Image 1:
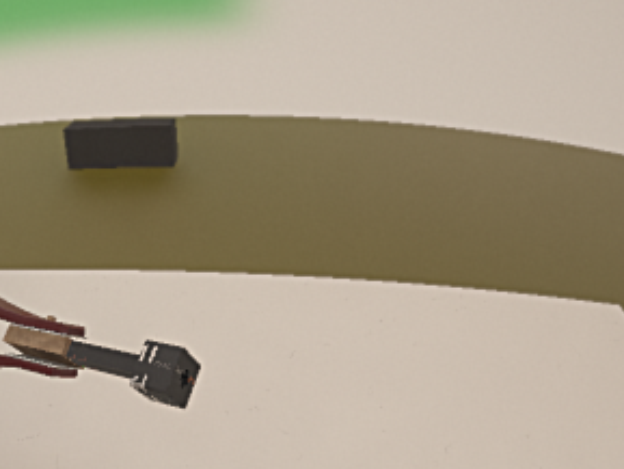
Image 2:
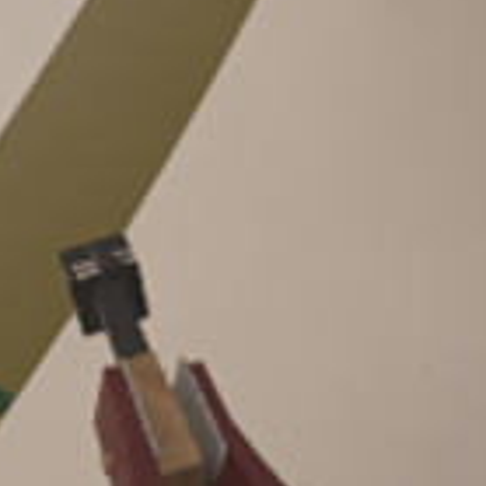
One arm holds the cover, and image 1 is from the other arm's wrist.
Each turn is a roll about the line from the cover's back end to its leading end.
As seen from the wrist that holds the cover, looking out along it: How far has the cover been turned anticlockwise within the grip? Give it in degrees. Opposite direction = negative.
19
